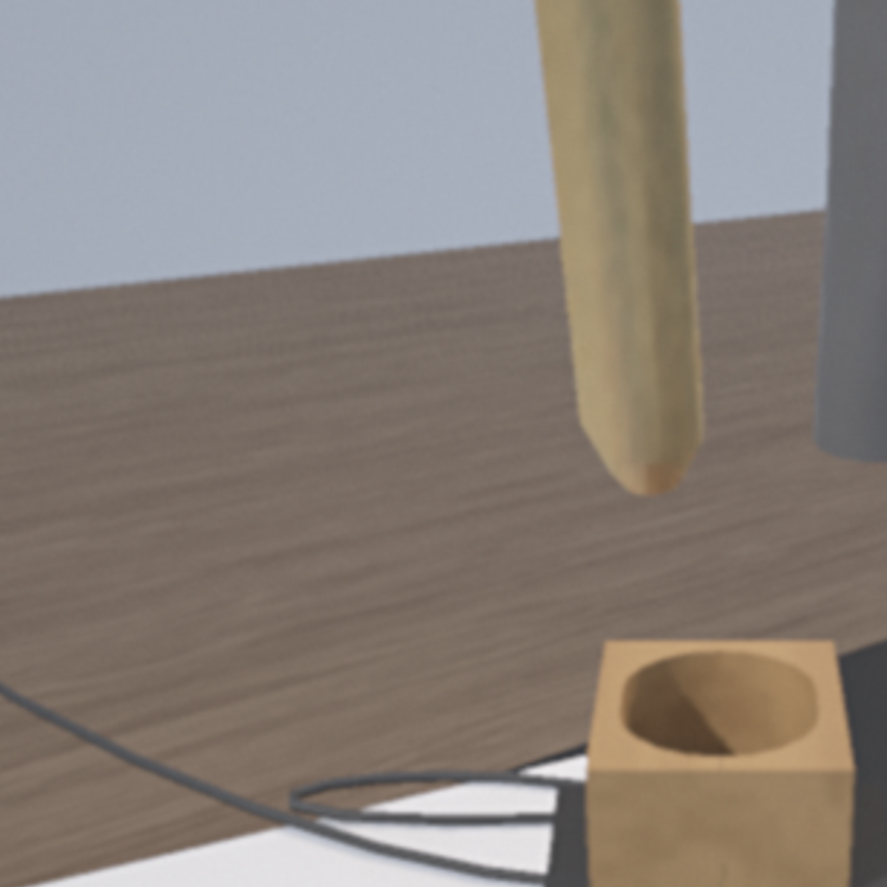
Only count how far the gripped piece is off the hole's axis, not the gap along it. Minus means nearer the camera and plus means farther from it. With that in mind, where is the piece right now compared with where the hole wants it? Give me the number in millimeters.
+6 mm

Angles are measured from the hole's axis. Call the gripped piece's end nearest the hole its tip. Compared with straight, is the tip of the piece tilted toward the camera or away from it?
The tip is tilted 13° away from the camera.

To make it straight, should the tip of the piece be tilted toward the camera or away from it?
The tip should be tilted 13° toward the camera.

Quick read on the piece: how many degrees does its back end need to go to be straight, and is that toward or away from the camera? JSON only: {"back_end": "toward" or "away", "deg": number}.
{"back_end": "away", "deg": 13}

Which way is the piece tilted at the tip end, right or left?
Right

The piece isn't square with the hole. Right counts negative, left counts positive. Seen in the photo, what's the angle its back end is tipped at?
3°

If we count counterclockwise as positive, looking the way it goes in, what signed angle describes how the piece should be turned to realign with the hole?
-30°

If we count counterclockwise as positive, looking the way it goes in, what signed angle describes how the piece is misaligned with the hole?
30°

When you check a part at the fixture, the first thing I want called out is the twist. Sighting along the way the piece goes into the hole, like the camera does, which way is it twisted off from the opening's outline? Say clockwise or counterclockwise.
counterclockwise

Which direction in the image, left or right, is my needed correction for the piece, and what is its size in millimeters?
Right, 6 mm

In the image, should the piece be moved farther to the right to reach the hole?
Yes
